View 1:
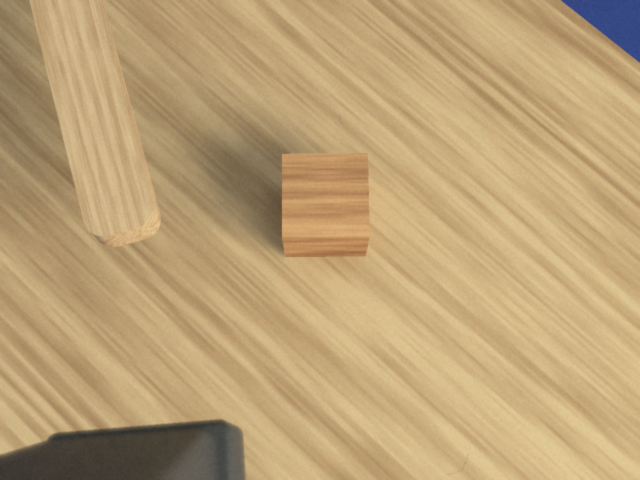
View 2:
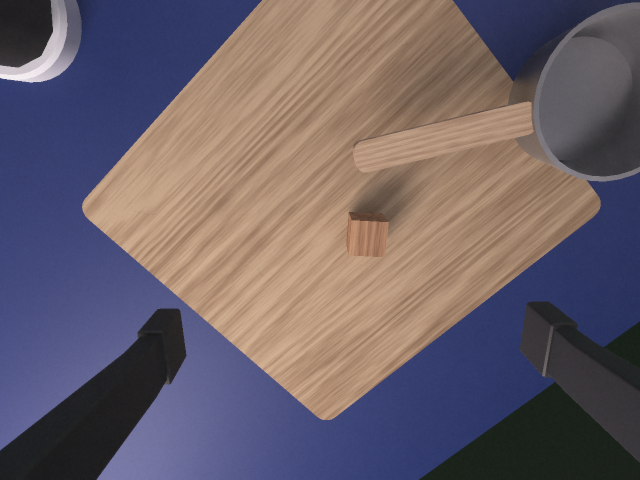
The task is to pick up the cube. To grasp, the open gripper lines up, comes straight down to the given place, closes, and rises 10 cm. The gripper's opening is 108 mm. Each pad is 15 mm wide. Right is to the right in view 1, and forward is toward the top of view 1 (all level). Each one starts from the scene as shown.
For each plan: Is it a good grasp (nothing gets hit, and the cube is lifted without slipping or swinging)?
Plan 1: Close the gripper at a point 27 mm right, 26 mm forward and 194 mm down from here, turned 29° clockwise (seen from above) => Yes.
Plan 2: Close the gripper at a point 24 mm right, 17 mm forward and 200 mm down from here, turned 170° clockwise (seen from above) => Yes.
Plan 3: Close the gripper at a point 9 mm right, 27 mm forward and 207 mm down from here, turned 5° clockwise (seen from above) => Yes.
